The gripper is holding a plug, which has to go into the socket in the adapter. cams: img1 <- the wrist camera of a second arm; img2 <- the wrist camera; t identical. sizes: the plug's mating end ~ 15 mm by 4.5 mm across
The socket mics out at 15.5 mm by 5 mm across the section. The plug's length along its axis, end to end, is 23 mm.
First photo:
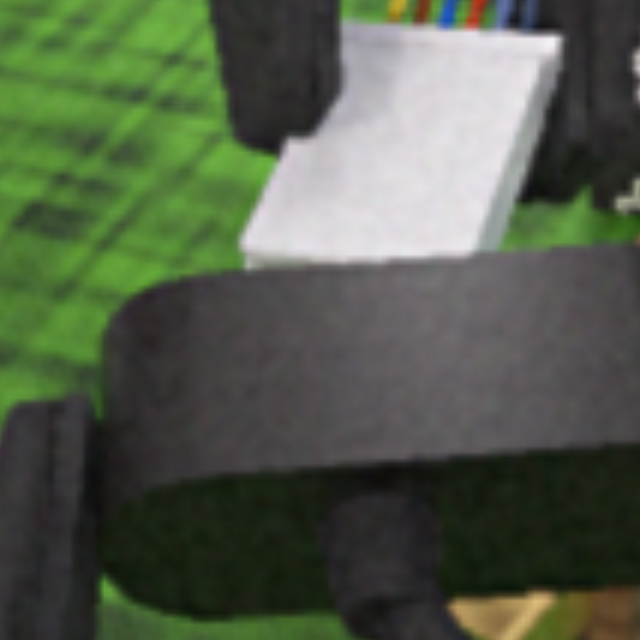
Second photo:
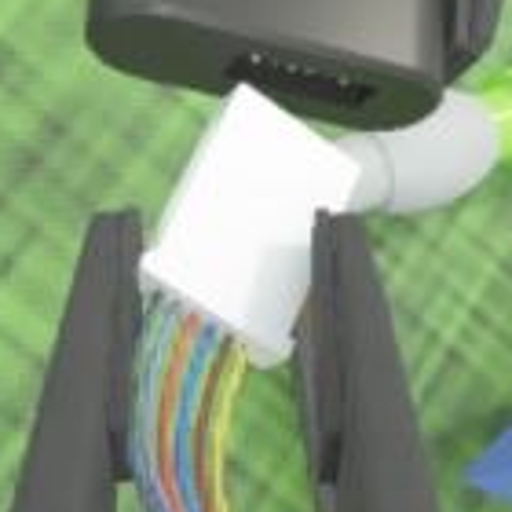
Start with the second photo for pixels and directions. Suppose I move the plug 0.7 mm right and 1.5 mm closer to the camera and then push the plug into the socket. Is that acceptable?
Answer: No. Swing the plug's tail end 19° right and 8° farther from the camera, pivoting on its tip. Roll it 6° counterclockwise, as seen from its tail end. Then make that move, and push it straight in.
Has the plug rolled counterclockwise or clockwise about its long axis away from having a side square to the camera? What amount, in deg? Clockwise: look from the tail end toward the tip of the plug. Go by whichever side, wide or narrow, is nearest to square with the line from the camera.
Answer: clockwise, 18°
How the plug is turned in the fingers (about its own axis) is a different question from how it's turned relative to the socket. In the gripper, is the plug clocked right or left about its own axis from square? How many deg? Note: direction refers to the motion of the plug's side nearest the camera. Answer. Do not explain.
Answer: right, 29°
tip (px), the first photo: (355, 285)
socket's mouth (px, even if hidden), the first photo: (359, 324)
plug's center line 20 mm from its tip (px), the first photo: (437, 85)
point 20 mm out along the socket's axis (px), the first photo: (338, 107)
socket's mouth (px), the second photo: (300, 82)
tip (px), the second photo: (291, 131)
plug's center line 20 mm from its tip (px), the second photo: (216, 292)
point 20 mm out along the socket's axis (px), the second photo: (293, 263)
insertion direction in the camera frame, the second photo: [0.06, -0.92, 0.38]
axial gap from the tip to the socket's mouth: 4.9 mm
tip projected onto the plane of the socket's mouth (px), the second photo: (293, 89)
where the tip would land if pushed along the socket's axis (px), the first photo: (360, 342)
